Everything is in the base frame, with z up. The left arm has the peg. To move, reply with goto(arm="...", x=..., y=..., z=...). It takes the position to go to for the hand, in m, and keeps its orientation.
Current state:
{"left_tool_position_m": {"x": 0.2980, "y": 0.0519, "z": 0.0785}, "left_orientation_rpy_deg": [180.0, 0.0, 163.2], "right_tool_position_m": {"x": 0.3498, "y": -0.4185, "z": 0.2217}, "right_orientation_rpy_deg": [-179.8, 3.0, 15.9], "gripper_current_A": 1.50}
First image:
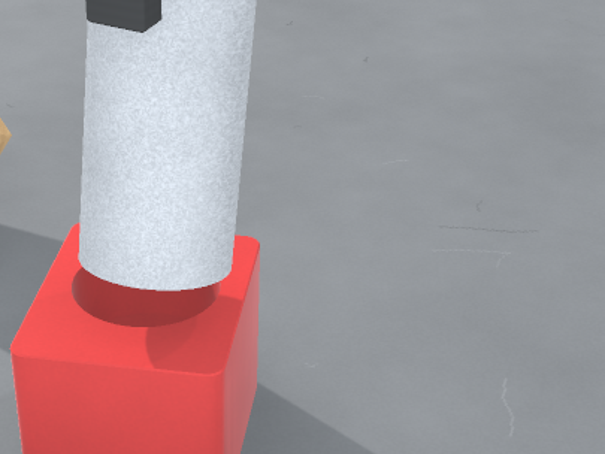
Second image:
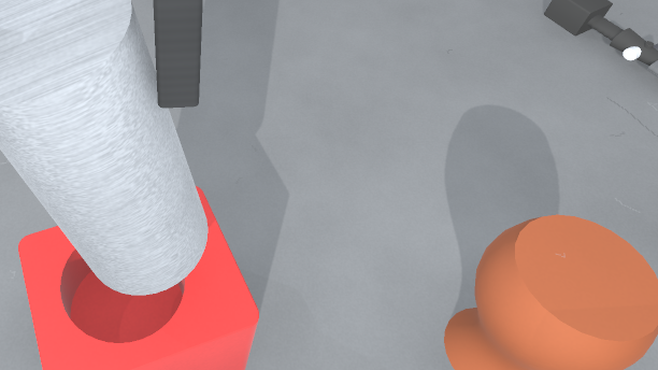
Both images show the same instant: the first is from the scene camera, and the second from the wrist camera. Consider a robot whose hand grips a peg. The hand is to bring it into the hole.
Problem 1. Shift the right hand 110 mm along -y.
goto(arm="right", x=0.3498, y=-0.5285, z=0.2217)

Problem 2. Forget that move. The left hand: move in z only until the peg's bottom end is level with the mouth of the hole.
goto(arm="left", x=0.2980, y=0.0519, z=0.0669)
